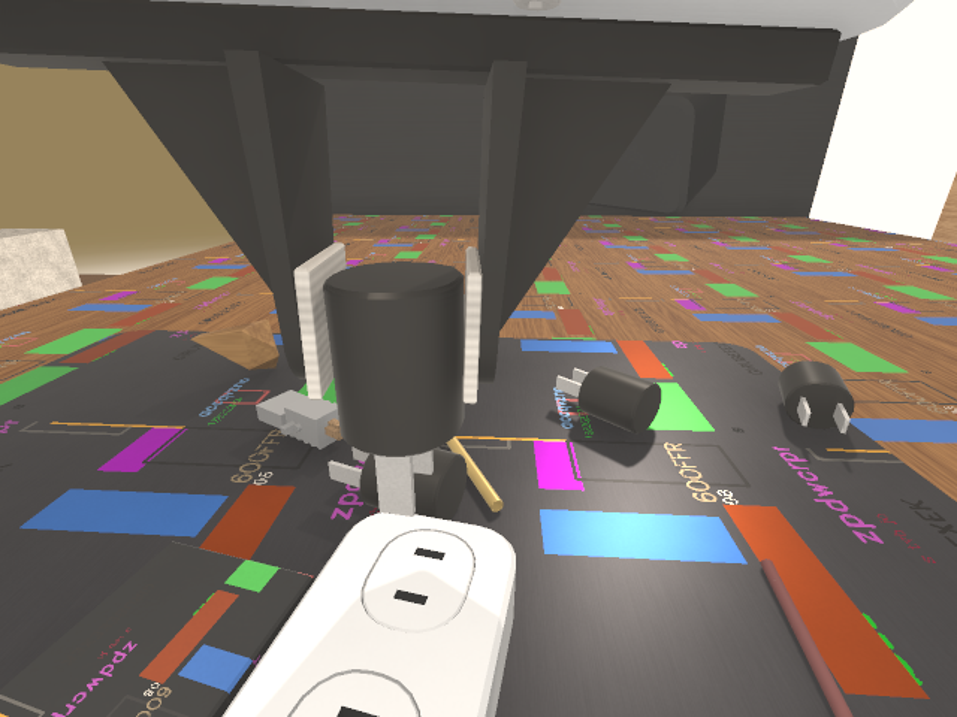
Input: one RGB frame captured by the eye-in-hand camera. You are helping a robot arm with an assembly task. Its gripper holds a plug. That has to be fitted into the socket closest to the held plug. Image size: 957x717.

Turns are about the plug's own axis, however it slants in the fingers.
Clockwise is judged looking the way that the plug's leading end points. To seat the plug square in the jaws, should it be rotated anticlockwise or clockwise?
Anticlockwise
